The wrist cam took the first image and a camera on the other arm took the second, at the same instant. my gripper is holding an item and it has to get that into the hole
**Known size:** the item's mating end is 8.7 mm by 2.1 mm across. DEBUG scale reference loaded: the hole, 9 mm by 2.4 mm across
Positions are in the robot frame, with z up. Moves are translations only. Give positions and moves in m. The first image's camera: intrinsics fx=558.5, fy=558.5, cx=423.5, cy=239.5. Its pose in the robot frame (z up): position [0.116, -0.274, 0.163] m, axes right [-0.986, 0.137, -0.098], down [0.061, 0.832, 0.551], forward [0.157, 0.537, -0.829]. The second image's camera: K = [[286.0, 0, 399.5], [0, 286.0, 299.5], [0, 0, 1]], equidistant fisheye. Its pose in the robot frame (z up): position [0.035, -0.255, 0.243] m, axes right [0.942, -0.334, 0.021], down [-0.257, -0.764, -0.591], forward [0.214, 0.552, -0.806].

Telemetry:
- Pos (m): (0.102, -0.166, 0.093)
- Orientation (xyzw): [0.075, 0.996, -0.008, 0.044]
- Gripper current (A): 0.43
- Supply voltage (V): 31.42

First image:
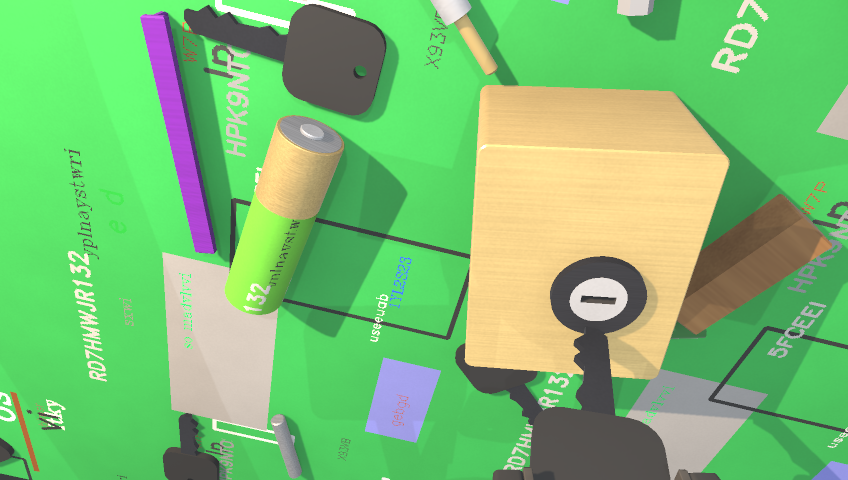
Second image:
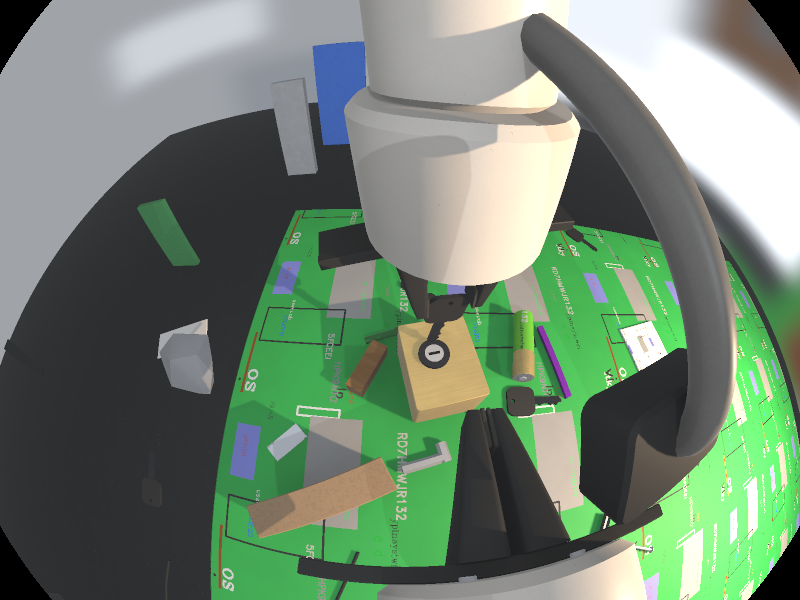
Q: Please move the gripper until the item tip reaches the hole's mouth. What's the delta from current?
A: (-0.002, -0.010, 0.000)
